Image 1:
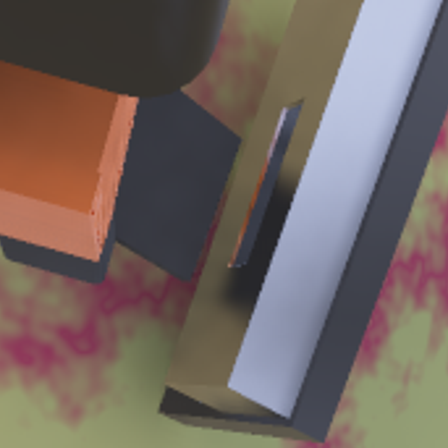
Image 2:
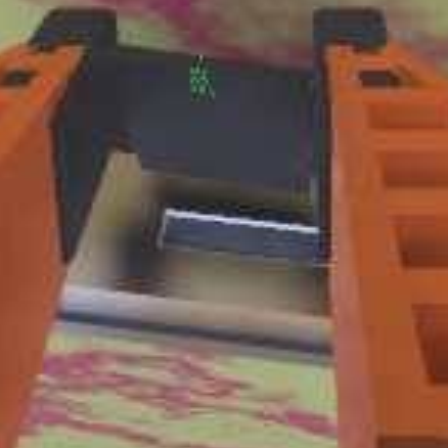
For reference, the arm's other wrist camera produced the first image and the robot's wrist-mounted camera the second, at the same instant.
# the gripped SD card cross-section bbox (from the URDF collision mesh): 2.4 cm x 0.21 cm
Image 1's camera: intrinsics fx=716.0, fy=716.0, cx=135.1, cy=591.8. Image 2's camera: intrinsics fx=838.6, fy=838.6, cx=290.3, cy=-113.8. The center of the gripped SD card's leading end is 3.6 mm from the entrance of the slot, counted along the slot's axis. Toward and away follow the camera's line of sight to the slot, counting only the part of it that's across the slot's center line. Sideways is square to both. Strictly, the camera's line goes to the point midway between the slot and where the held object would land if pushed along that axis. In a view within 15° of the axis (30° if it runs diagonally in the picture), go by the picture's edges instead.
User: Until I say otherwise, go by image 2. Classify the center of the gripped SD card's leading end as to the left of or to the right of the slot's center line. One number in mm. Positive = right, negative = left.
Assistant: -3.1
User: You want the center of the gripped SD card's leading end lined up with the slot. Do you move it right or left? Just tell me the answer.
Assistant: right
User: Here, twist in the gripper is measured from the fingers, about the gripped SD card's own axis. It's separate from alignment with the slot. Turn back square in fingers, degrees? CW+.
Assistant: -9.1°
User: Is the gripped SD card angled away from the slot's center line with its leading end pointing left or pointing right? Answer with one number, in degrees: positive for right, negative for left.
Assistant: 0.2
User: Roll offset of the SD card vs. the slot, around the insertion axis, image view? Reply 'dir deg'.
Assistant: cw 2.4
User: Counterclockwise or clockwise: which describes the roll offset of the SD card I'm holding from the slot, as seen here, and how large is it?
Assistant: Clockwise, 2.4°.
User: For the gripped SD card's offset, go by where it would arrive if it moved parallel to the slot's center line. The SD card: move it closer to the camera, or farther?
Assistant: Closer
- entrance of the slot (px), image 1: [265, 185]
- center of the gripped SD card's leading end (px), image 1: [213, 212]
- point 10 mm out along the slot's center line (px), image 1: [220, 150]
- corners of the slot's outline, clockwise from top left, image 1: [285, 108], [302, 101], [245, 261], [230, 264]
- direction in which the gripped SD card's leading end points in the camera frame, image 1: [0.80, 0.22, 0.55]
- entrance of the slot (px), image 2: [256, 239]
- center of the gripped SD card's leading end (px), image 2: [226, 175]
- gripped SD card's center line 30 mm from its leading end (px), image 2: [209, 72]
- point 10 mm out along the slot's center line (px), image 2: [253, 213]
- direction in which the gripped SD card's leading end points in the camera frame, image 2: [0.00, 0.65, 0.76]
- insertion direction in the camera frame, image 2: [0.00, 0.65, 0.76]
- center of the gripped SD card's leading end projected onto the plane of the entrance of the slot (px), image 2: [227, 185]
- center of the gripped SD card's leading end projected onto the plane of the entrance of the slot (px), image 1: [228, 223]
